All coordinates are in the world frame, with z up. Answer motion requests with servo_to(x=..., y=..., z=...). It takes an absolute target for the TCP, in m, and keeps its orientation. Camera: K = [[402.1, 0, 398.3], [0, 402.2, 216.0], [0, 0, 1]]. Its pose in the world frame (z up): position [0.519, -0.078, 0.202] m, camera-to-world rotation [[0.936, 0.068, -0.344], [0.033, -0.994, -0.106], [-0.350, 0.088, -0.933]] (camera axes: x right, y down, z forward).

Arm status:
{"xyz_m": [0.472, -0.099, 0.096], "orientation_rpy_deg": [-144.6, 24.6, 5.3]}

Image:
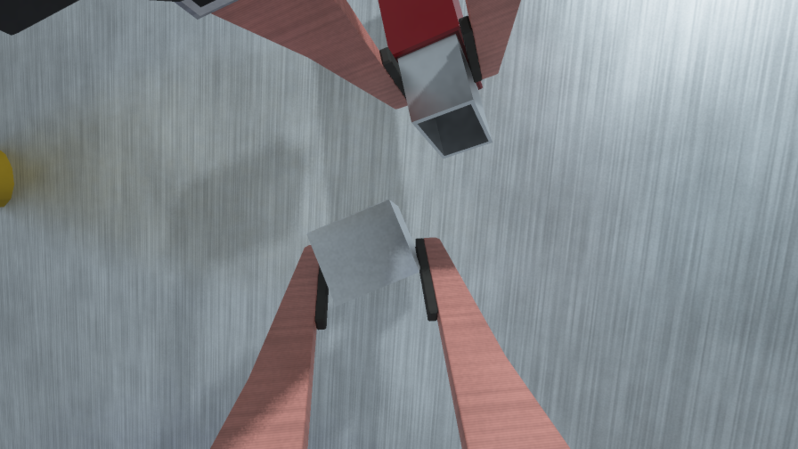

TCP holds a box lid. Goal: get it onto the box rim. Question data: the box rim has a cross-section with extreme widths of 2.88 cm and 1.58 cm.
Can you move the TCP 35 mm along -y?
servo_to(x=0.472, y=-0.134, z=0.096)
